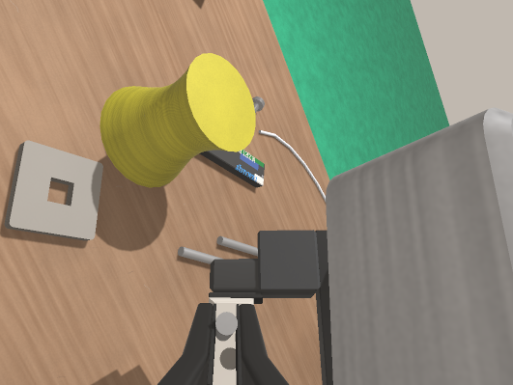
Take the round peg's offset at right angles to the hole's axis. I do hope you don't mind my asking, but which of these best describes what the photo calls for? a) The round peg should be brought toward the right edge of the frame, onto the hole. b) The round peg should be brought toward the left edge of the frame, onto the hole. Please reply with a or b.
a
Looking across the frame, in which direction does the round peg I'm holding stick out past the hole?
To the left.
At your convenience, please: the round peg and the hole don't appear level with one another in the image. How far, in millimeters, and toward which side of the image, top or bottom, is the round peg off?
Toward the top, 9 mm
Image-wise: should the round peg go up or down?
Down
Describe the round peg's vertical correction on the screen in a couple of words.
Move it down
